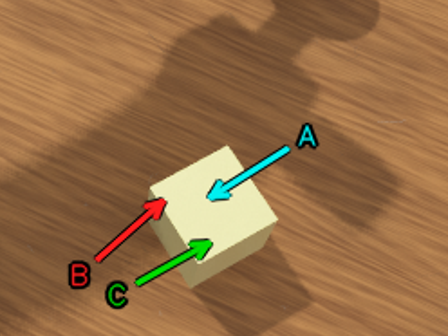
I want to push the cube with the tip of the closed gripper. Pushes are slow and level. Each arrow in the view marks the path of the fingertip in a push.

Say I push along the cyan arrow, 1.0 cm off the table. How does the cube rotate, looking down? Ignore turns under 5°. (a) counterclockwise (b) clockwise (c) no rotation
a
